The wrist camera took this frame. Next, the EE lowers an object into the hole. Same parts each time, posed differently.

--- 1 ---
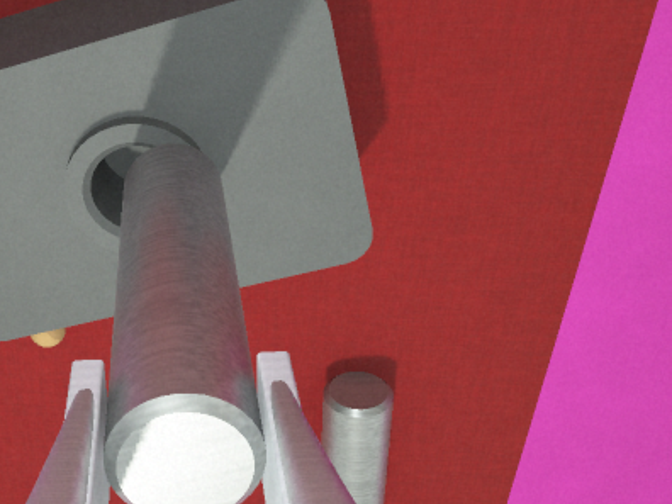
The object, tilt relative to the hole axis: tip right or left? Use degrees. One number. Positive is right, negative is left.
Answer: -2
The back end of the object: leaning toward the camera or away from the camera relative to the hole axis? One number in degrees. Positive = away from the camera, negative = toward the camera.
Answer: -6
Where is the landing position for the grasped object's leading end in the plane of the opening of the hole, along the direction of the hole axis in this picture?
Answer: (173, 175)

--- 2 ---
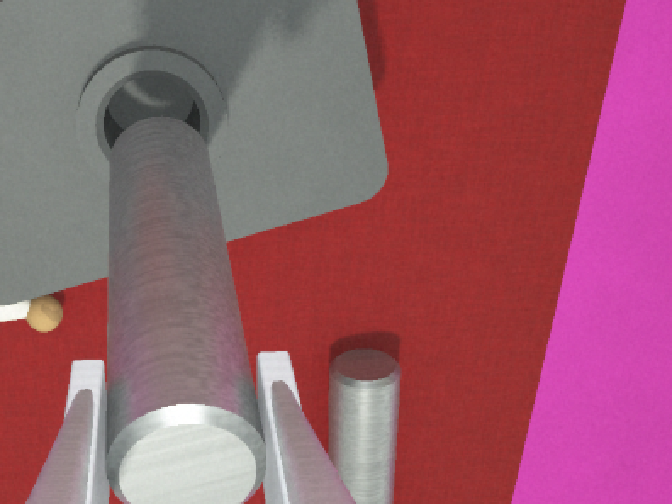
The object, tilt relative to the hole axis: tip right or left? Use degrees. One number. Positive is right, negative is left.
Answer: 0
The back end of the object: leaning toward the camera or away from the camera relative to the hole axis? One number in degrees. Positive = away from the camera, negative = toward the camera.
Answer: 5
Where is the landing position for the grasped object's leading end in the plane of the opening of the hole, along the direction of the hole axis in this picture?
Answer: (158, 145)

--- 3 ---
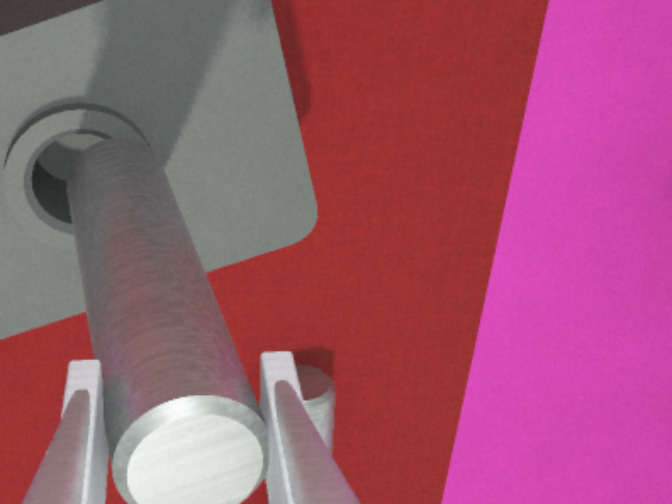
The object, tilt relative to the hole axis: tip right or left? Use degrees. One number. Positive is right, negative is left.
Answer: -2
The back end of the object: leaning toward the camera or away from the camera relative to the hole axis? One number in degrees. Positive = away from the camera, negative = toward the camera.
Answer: -2
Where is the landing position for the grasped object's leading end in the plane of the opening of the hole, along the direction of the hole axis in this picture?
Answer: (115, 177)
